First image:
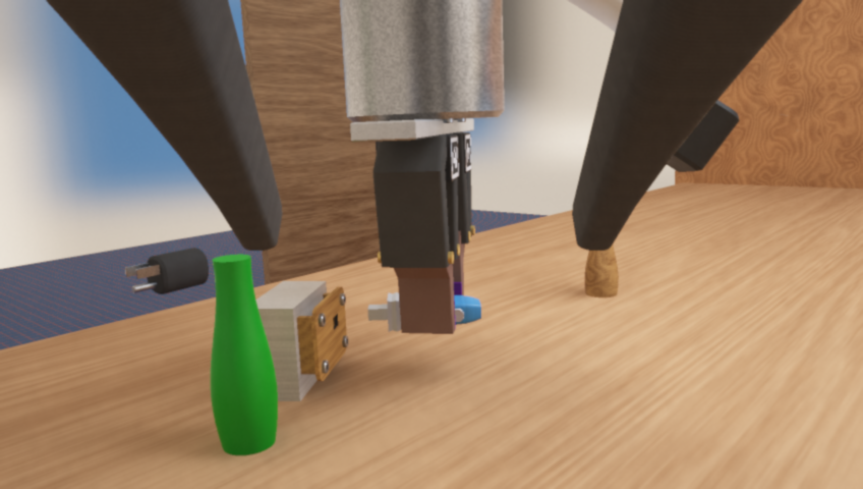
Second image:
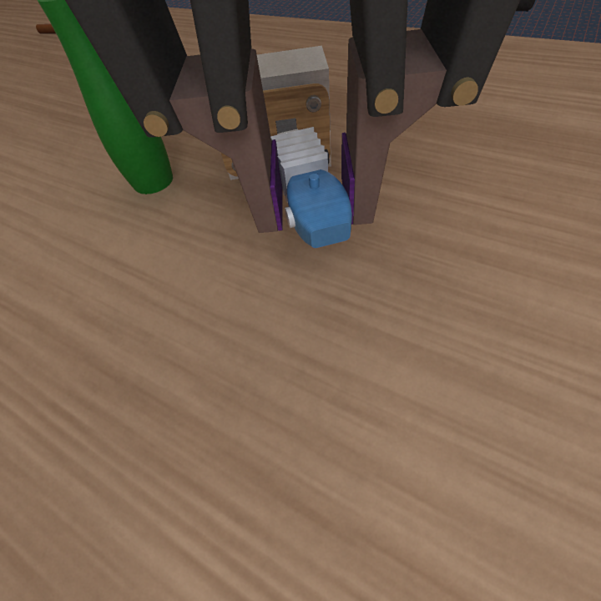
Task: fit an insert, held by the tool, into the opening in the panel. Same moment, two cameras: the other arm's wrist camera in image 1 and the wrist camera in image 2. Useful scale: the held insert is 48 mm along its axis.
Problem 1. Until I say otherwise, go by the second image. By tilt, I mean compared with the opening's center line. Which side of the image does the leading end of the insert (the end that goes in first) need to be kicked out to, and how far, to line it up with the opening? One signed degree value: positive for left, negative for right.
-9°

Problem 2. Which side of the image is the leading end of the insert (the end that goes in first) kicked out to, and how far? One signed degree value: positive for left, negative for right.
9°

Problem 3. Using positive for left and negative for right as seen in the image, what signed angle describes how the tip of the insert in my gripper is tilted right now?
9°

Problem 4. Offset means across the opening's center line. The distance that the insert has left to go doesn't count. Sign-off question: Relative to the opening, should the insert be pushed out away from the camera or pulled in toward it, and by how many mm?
Out away from the camera, 4 mm

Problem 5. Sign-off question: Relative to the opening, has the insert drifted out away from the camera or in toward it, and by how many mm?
In toward the camera, 4 mm
